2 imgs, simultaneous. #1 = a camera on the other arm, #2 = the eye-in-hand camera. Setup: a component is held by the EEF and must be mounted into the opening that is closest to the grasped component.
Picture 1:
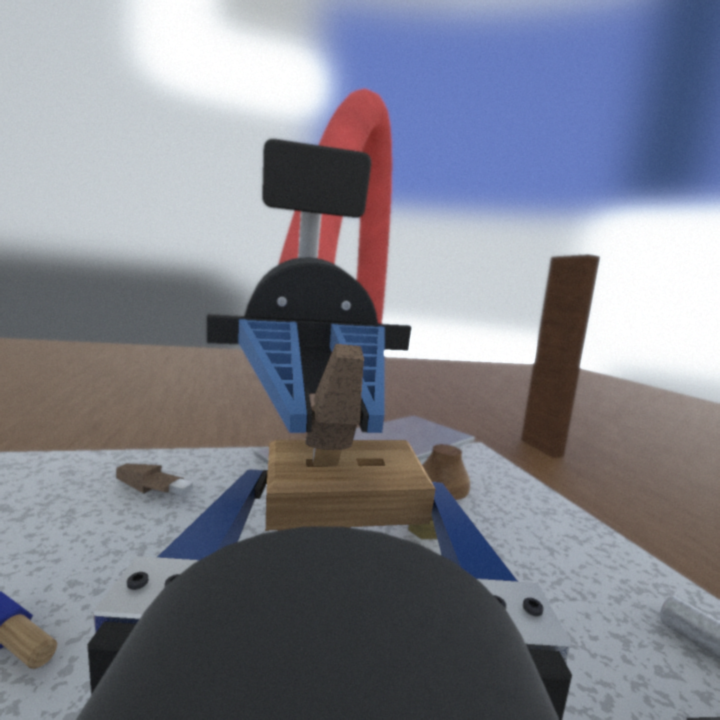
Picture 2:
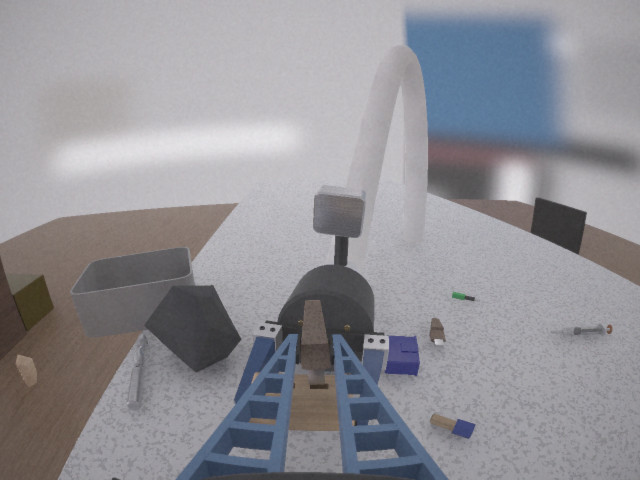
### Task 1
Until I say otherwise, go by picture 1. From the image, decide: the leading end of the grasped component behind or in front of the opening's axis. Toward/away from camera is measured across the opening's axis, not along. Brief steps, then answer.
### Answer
Picture 1: tip at [324, 462], opening at [320, 462]
Picture 2: tip at [316, 383], opening at [319, 386]
Let g be the gap along the axis, d the offset away from picture 1's camera, and s the offset to the right in picture 1
s ≈ 1.4 mm
In picture 1 it looks 0.1 mm out along the axis: 0.86 g + 0.52 d = 0.1
In picture 2 it looks 1.4 mm out along the axis: 0.79 g - 0.61 d + 0.07 s = 1.4
Solving: g = 0.8 mm, d = -1.1 mm
So: In front

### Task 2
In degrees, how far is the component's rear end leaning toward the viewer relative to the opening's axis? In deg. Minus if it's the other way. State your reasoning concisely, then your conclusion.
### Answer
If it were straight, the component would be seen about 59° from end-on
It's seen about 43° from end-on
Its rear end leans 59 - 43 = 16° toward the viewer, so its tip points away from the viewer
So: +16

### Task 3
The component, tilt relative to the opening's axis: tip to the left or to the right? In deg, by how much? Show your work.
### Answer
Tip at [324, 462]
30 mm back along its center line: [339, 393]
If it were straight, that would be at [330, 379]
The difference has a component of 9.7 px to the right
At about 3.26 px/mm, that's 9.7 / 3.26 = 3.0 mm
Its rear end leans asin(3.0 / 30) = 6° that way, so its tip points to the left
So: 6° left

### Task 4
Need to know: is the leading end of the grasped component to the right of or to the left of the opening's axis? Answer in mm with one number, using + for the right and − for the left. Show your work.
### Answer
Tip at [324, 462], opening at [320, 462]
Gap along the axis ≈ 0.8 mm
Pushed straight in, it lands at [324, 464]
Its miss has a component of 4.2 px to the right
Scale that way ≈ 2.96 px/mm
Offset = 4.2 / 2.96 = 1.4 mm
So: +1.4

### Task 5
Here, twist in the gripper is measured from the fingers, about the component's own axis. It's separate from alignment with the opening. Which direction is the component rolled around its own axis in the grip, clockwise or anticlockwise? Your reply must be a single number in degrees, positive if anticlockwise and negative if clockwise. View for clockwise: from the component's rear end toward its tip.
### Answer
-1
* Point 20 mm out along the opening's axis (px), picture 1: [324, 408]
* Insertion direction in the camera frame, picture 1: [-0.09, 0.95, 0.29]
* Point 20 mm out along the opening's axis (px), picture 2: [320, 355]
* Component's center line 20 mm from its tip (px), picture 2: [315, 348]
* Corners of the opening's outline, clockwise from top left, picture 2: [310, 383], [328, 383], [328, 389], [310, 389]
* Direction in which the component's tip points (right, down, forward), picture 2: [0.05, 0.99, -0.12]
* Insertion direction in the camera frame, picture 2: [-0.02, 0.98, 0.17]
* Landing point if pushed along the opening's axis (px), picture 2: [316, 384]
